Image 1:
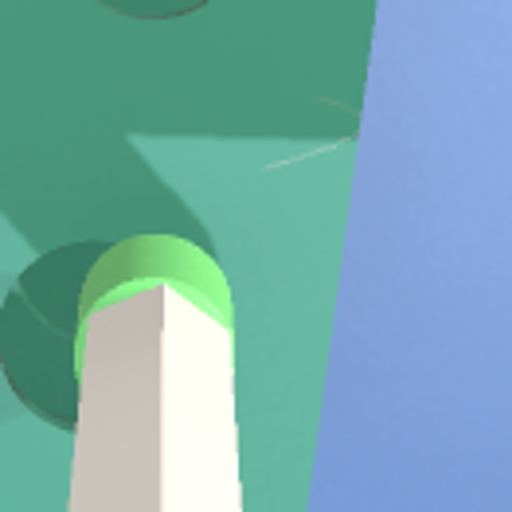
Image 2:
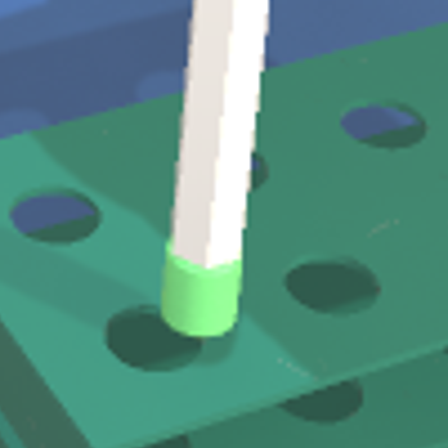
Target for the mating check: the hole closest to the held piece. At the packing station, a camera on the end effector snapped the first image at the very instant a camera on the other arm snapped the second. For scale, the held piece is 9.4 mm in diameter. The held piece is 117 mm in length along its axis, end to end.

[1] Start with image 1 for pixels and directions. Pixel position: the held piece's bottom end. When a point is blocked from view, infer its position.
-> (155, 304)

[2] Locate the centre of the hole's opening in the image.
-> (95, 338)

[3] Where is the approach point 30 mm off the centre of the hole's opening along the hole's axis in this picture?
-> (79, 509)

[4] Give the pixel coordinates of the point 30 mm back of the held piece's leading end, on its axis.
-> (152, 474)

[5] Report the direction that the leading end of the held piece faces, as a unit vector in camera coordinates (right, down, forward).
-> [0.03, -0.03, 1.00]

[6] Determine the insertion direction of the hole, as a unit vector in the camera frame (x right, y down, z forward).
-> [0.03, -0.03, 1.00]

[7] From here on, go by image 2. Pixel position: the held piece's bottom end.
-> (197, 317)

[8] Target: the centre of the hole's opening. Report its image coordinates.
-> (153, 338)

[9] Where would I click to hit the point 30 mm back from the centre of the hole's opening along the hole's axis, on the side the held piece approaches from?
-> (171, 146)

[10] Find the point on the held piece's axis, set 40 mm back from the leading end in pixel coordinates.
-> (225, 52)

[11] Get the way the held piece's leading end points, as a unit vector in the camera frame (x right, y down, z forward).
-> [-0.02, 0.88, 0.48]

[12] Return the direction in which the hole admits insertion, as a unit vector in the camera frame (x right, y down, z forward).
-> [-0.02, 0.88, 0.48]

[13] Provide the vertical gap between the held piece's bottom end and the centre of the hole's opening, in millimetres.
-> 4.7 mm

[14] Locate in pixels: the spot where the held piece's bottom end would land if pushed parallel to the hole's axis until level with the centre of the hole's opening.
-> (194, 346)

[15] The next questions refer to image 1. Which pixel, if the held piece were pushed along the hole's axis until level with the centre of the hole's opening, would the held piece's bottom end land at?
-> (156, 283)

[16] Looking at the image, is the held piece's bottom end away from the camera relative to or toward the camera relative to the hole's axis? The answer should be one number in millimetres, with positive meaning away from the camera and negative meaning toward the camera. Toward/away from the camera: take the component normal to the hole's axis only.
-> -3.8

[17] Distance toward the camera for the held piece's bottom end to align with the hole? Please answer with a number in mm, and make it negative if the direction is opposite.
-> -3.8

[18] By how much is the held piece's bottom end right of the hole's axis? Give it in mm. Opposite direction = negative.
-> +3.7

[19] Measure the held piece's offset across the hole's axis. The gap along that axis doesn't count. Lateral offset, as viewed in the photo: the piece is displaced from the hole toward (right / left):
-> Right

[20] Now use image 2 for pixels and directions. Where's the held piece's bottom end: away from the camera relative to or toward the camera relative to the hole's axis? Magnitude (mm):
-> toward, 0.5 mm

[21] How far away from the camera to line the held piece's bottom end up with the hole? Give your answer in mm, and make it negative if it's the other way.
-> +0.5
